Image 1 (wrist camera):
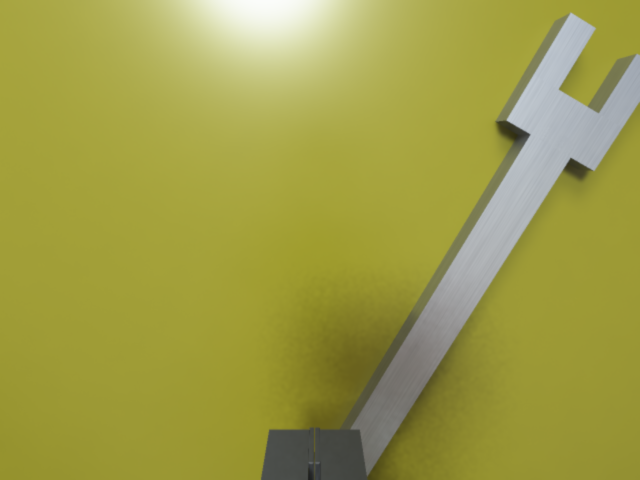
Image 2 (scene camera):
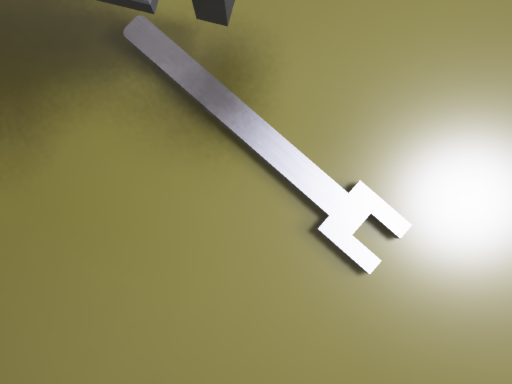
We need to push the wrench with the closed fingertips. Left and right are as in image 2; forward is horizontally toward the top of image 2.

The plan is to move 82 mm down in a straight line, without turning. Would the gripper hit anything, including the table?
Yes.
